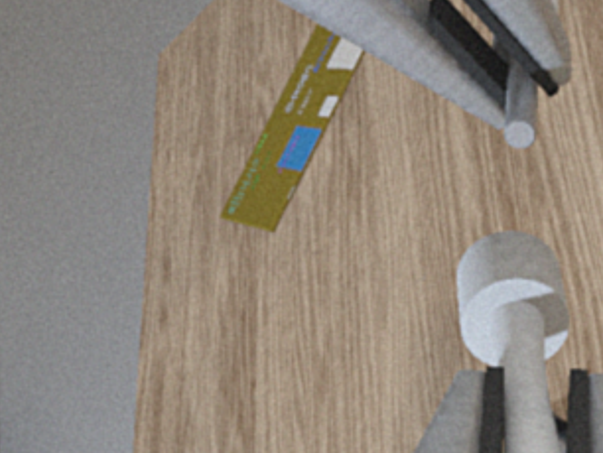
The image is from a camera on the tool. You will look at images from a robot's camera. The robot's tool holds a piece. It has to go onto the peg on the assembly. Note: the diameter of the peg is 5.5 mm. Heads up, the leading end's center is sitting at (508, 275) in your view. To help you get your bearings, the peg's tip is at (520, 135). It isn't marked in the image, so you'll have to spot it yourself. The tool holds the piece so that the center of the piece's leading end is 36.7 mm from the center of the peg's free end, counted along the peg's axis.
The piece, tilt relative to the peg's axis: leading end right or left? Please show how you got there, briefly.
Leading end at (508, 275)
30 mm back along its center line: (526, 408)
If it were straight, that would be at (500, 418)
The difference has a component of 25.6 px right
At about 7.88 px/mm, that's 25.6 / 7.88 = 3.2 mm
Its back end leans asin(3.2 / 30) = 6° that way, so its leading end points left
Answer: Left

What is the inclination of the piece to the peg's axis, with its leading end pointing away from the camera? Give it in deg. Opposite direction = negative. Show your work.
Leading end at (508, 275)
30 mm back along its center line: (526, 408)
If it were straight, that would be at (500, 418)
The difference has a component of 10.4 px toward the camera
At about 5.72 px/mm, that's 10.4 / 5.72 = 1.8 mm
Its back end leans asin(1.8 / 30) = 3° that way, so its leading end points away from the camera
Answer: 3
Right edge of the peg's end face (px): (536, 136)
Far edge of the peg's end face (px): (519, 150)
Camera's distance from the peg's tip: 19.3 cm
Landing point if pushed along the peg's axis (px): (516, 141)
